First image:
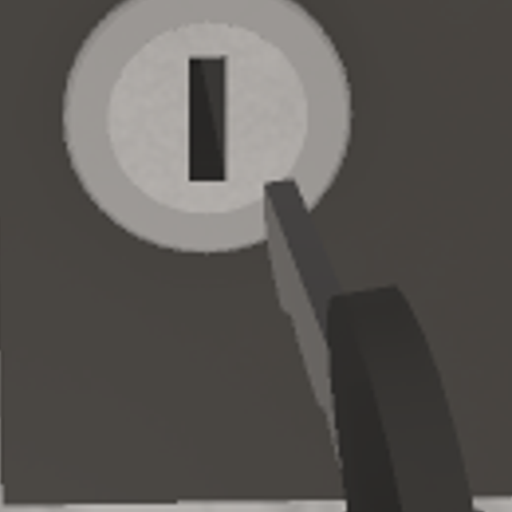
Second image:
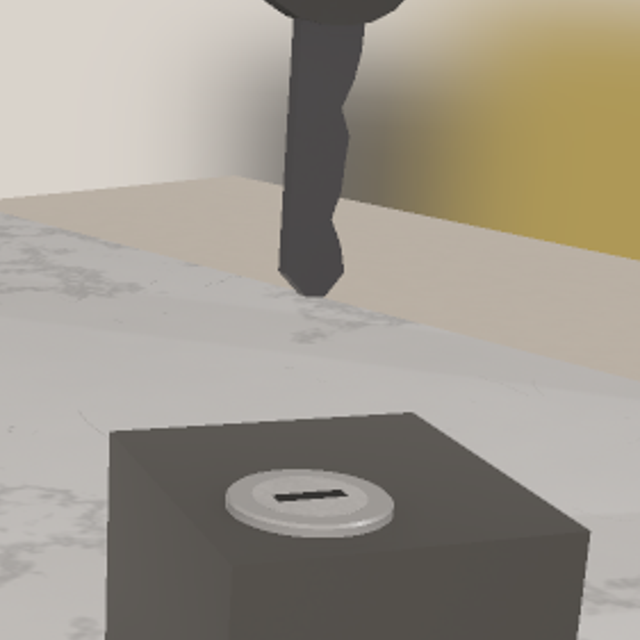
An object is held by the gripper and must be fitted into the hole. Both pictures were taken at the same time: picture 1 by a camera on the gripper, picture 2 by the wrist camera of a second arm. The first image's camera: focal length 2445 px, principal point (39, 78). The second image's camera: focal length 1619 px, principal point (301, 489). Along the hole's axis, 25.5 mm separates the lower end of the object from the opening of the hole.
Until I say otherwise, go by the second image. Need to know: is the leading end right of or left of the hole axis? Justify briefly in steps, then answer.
Leading end at (311, 295), hole at (310, 495)
Gap along the axis ≈ 25.5 mm
Pushed straight in, it lands at (299, 487)
Its miss has a component of 10.8 px left
Scale that way ≈ 7.73 px/mm
Offset = 10.8 / 7.73 = 1.4 mm
Answer: Left
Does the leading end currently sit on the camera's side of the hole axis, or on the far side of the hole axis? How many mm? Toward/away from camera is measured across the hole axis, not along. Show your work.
The second image: leading end at (311, 295), hole at (310, 495)
The first image: leading end at (281, 229), hole at (207, 118)
Let g be the gap along the axis, d the offset away from the second image's camera, and s the offset to the right in the second image
s ≈ -1.4 mm
In the second image it looks 25.0 mm out along the axis: 0.94 g + 0.34 d = 25.0
In the first image it looks 3.2 mm across the axis (right is positive): 0.83 d - 0.56 s = 3.2
Solving: g = 25.5 mm, d = 2.9 mm
Answer: Far side, 2.9 mm
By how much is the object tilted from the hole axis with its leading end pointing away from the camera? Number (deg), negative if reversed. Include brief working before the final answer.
If it were straight, the object would be seen about 77° from end-on
It's seen about 80° from end-on
Its back end leans 80 - 77 = 3° away from the camera, so its leading end points towards the camera
Answer: -3
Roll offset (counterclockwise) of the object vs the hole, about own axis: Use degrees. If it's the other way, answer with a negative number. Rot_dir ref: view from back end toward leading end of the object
8
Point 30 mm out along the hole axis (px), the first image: (235, 255)
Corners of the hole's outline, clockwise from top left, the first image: (188, 56), (226, 55), (226, 180), (189, 181)
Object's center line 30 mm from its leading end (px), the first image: (358, 428)
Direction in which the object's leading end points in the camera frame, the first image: [-0.04, -0.29, 0.95]
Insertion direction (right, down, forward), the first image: [0.01, -0.27, 0.96]
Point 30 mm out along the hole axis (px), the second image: (325, 265)
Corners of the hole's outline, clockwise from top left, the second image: (271, 495), (340, 489), (349, 496), (278, 502)
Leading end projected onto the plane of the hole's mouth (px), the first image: (251, 116)
